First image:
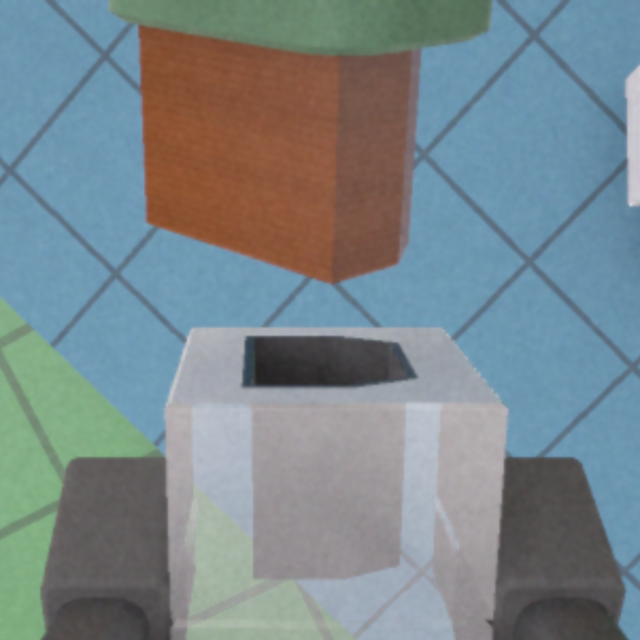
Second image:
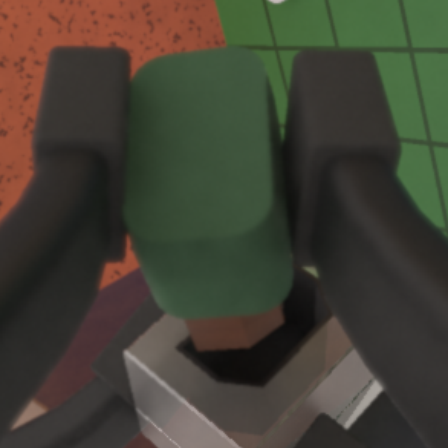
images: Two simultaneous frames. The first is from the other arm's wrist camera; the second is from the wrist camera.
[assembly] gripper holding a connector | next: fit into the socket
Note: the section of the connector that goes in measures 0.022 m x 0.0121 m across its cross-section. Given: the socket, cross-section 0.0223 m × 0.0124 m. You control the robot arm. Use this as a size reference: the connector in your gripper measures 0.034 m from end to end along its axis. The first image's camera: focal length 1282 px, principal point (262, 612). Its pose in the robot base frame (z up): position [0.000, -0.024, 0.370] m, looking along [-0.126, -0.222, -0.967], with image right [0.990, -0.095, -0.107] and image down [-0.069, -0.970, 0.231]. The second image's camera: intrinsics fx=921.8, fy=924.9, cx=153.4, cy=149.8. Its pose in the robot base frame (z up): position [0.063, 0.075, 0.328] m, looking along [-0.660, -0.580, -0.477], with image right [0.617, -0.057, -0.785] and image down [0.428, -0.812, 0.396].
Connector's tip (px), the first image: (288, 239)
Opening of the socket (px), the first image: (325, 359)
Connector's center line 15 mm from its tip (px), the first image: (291, 39)
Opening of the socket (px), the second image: (263, 323)
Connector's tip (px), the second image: (239, 277)
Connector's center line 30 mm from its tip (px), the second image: (202, 156)
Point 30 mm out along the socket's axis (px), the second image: (259, 190)
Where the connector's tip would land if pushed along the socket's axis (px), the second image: (241, 316)
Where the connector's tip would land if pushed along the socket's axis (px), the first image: (287, 362)
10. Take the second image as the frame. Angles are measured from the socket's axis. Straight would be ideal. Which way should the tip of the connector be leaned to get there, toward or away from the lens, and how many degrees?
Toward the lens, 8°
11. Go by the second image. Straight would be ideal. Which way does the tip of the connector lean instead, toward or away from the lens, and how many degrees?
Away from the lens, 8°
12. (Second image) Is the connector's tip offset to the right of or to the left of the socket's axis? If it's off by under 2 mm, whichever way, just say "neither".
Left
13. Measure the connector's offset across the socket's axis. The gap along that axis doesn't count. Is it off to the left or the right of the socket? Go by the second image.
left
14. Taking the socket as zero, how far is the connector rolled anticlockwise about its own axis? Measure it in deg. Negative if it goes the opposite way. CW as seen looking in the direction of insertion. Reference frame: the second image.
+42
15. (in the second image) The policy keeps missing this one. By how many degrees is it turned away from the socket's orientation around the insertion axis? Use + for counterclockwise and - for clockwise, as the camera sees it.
42°
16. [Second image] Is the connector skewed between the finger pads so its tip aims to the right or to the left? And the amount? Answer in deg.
Right, 13 deg
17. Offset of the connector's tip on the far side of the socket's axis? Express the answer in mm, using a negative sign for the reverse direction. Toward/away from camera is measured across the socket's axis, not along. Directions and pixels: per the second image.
+1.3
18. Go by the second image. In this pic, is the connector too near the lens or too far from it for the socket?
Too far
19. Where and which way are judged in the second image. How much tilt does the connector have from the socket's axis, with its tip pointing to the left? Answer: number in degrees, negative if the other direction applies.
-7
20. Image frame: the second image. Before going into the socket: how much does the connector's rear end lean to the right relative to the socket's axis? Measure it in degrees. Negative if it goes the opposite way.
-7
